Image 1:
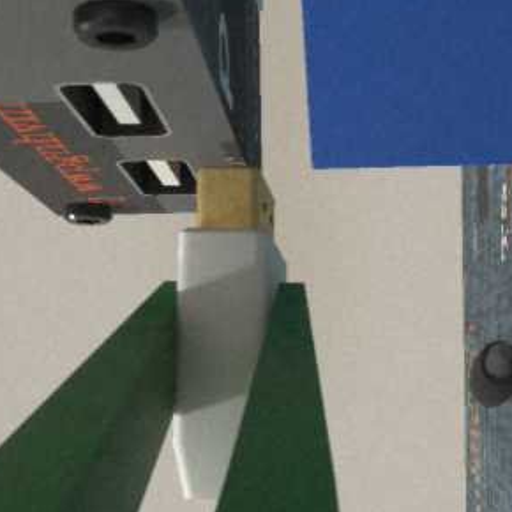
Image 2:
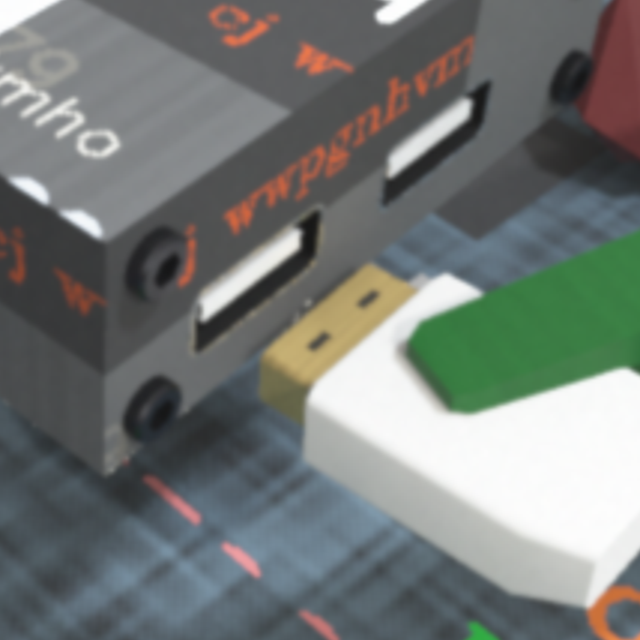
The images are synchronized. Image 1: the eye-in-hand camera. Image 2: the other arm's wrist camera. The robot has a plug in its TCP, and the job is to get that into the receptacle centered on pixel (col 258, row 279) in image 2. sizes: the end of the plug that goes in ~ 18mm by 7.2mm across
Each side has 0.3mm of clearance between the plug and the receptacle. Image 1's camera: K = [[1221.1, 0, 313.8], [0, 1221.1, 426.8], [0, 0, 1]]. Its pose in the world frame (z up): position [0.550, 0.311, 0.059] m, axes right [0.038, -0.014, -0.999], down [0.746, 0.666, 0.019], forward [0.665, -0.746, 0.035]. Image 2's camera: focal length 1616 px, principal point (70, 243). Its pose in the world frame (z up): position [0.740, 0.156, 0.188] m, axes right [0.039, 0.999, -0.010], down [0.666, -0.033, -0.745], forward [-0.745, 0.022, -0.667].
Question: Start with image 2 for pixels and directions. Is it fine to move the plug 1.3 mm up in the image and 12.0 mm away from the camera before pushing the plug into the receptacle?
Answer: No. That move goes the wrong way. Shift the plug 1.3 mm up in the image and 12.0 mm toward the camera. Then push it straight in.
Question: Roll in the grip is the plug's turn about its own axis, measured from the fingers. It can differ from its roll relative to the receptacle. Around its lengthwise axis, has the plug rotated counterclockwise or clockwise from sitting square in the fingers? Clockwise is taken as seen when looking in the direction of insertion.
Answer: Counterclockwise
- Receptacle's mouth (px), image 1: (163, 178)
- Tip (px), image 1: (238, 184)
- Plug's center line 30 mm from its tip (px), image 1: (231, 438)
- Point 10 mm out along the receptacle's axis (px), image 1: (164, 258)
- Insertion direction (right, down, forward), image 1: [-0.02, -1.00, 0.03]
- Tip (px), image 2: (315, 330)
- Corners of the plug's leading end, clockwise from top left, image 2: (258, 353), (371, 258), (367, 309), (257, 404)
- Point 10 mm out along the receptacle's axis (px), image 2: (342, 331)
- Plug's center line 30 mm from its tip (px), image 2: (577, 483)
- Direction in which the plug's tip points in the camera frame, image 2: [-0.71, -0.43, 0.56]
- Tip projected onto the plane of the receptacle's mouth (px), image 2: (295, 318)
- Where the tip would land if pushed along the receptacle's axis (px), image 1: (238, 163)
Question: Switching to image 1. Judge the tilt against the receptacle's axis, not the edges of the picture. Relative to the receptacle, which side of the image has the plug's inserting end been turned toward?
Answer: Right
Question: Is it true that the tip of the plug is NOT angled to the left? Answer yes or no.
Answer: yes
